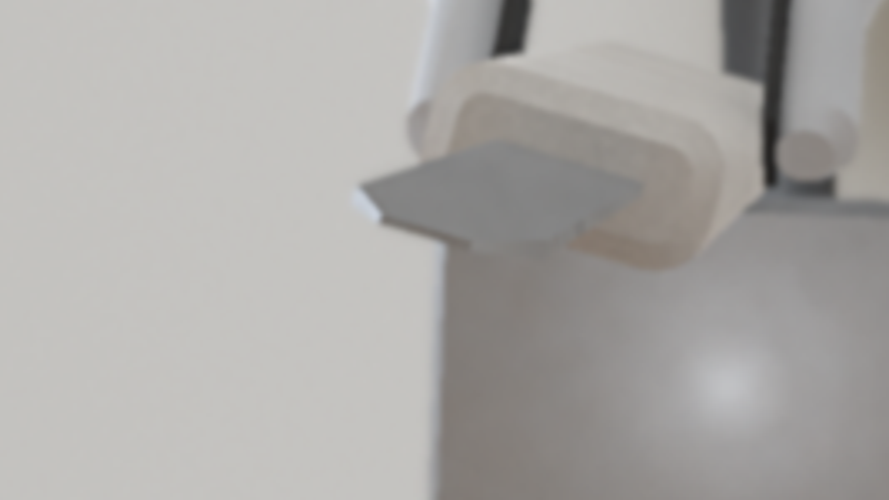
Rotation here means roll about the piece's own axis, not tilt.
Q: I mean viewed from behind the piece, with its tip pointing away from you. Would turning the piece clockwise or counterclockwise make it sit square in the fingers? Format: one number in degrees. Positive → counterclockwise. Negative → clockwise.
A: -15
